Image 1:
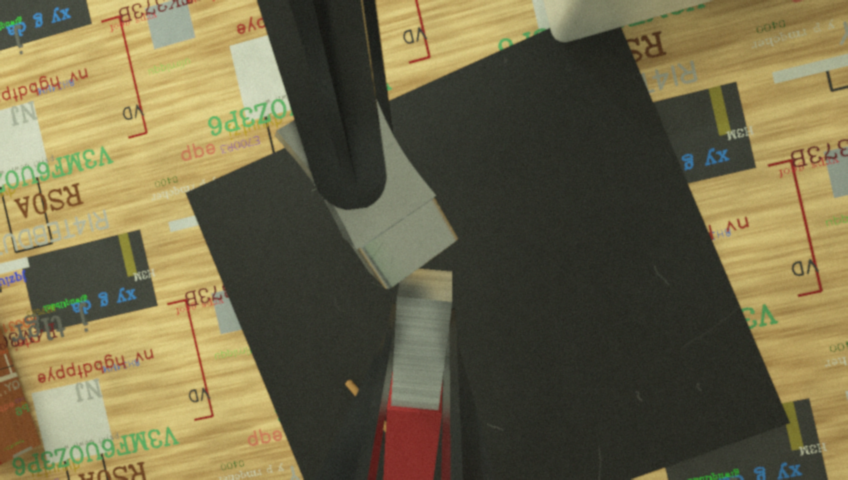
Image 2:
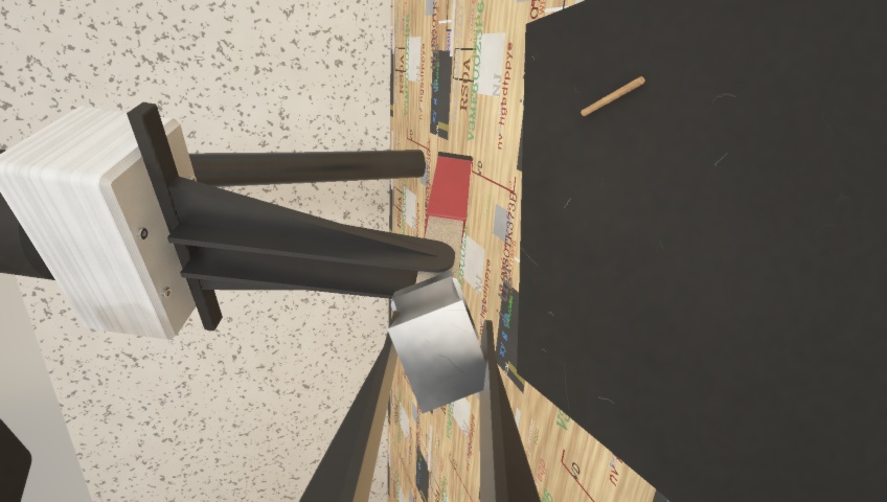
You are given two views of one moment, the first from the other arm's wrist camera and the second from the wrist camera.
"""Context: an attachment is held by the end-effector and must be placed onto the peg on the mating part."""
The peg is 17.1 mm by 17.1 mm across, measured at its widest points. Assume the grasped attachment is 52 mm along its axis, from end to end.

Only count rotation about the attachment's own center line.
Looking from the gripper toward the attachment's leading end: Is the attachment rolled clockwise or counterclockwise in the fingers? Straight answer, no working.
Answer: counterclockwise
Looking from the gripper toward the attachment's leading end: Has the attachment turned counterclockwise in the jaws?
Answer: yes
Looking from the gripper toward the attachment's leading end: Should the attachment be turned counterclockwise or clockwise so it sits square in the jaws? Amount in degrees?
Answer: clockwise, 26.2°
